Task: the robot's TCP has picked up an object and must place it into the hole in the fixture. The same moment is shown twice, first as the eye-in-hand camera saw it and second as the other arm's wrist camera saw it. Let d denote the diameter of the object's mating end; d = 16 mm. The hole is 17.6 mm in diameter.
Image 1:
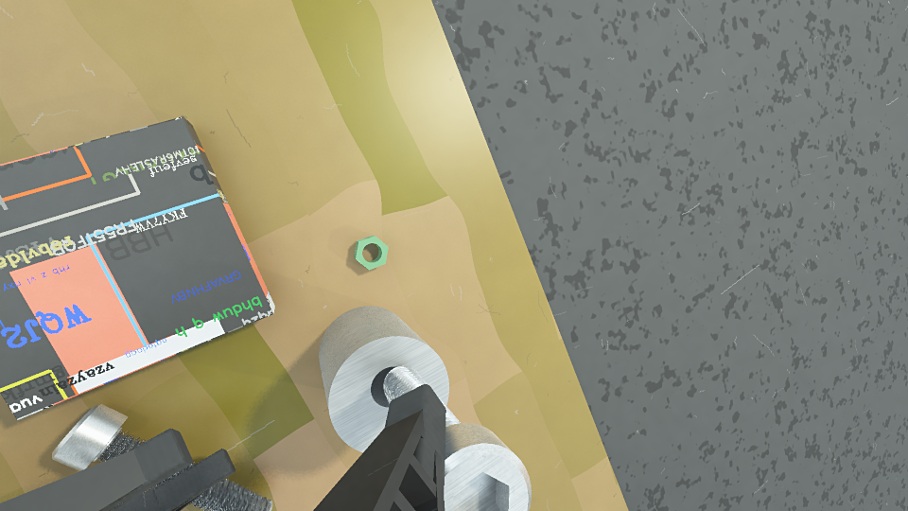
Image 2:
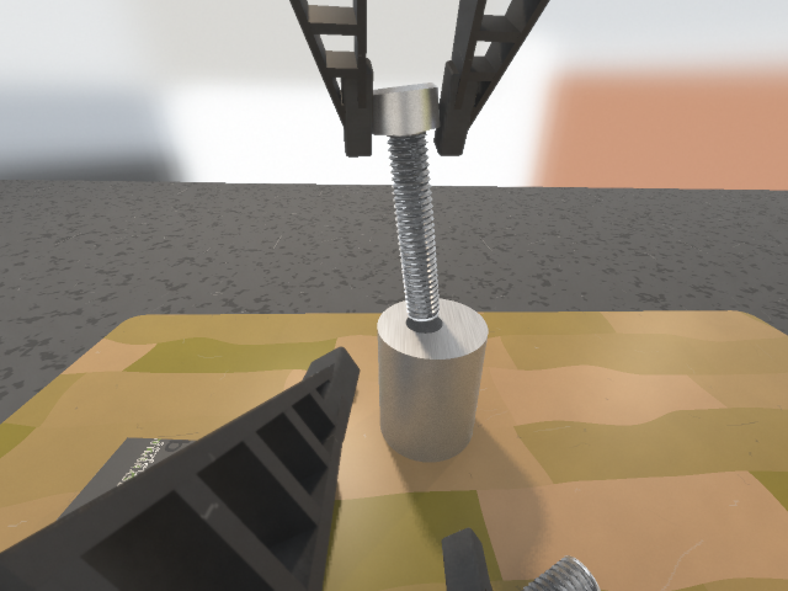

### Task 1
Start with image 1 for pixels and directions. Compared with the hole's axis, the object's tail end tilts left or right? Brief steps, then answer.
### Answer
Tip at (401,384)
50 mm back along its center line: (430,428)
If it were straight, that would be at (440,443)
The difference has a component of 9.8 px left
At about 3.15 px/mm, that's 9.8 / 3.15 = 3.1 mm
Its tail end leans asin(3.1 / 50) = 4° that way, so its tip points right
So: Left
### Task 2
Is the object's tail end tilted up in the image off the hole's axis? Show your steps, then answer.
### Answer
Tip at (401,384)
50 mm back along its center line: (430,428)
If it were straight, that would be at (440,443)
The difference has a component of 16.1 px up in the image
At about 3.11 px/mm, that's 16.1 / 3.11 = 5.2 mm
Its tail end leans asin(5.2 / 50) = 6° that way, so its tip points down in the image
So: Yes
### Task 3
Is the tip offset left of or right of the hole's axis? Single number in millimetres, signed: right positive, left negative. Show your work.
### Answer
Tip at (401,384), hole at (391,387)
Gap along the axis ≈ 2.7 mm
Pushed straight in, it lands at (400,381)
Its miss has a component of 8.7 px right
Scale that way ≈ 2.36 px/mm
Offset = 8.7 / 2.36 = 3.7 mm
So: 3.7
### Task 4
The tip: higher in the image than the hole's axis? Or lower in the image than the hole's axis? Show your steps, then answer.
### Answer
Tip at (401,384), hole at (391,387)
Gap along the axis ≈ 2.7 mm
Pushed straight in, it lands at (400,381)
Its miss has a component of 4.0 px up in the image
Scale that way ≈ 2.3 px/mm
Offset = 4.0 / 2.3 = 1.7 mm
So: Higher
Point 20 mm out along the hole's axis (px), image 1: (403,406)
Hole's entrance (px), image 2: (424,322)
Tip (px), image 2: (423,313)
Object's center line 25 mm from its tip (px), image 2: (419,266)
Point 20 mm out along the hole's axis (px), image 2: (426,284)
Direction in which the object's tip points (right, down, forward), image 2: [0.11, 0.86, 0.50]
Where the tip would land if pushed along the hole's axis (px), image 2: (423,318)
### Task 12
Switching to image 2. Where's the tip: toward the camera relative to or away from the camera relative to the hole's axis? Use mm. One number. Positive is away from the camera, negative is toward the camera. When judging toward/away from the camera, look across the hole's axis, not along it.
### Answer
4.0
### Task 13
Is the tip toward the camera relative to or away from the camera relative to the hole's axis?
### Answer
Away
